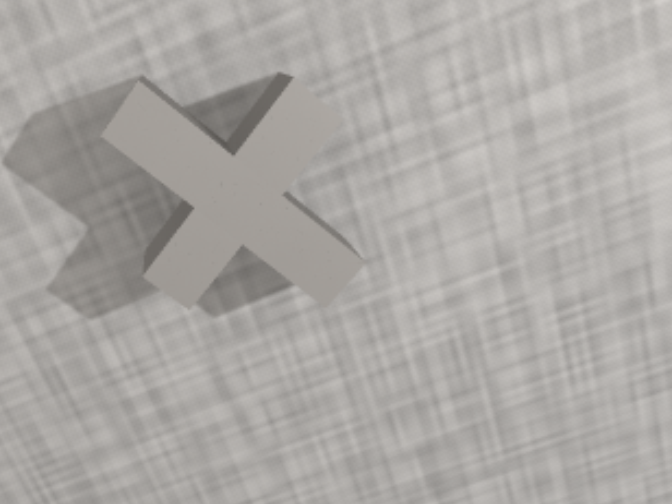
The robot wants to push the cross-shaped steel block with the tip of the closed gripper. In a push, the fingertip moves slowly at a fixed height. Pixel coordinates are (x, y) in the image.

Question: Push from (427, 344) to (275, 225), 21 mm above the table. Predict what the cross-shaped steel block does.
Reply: It slides along with almost no turn.
